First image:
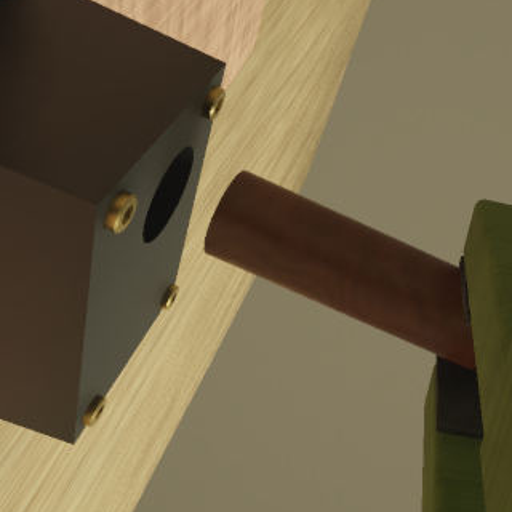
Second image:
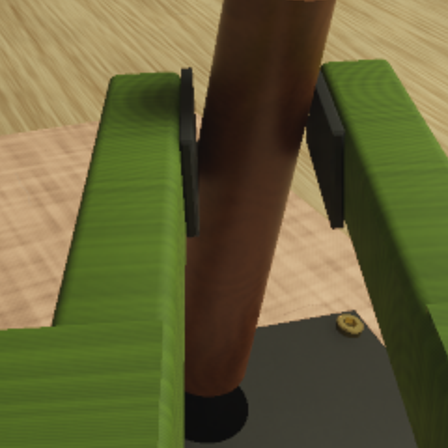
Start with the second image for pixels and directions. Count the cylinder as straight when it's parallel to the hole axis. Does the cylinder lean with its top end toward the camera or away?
toward
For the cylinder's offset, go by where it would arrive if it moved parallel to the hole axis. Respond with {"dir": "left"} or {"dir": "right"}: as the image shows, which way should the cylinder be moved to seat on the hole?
{"dir": "right"}
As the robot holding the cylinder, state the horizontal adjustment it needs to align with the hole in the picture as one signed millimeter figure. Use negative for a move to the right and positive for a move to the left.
-1.2 mm
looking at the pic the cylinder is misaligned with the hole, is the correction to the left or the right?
to the right
